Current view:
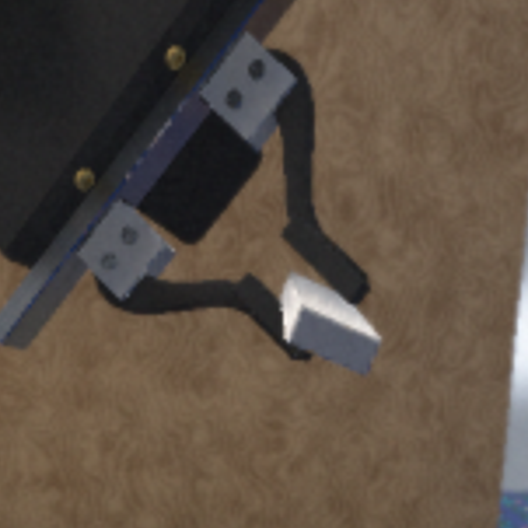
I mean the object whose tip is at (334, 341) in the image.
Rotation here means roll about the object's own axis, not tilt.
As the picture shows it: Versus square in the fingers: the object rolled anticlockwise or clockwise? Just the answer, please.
anticlockwise
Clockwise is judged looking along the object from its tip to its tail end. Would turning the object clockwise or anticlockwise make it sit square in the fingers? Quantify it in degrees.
20 degrees clockwise
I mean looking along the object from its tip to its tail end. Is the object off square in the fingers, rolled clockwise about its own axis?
no
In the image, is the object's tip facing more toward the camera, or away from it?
toward
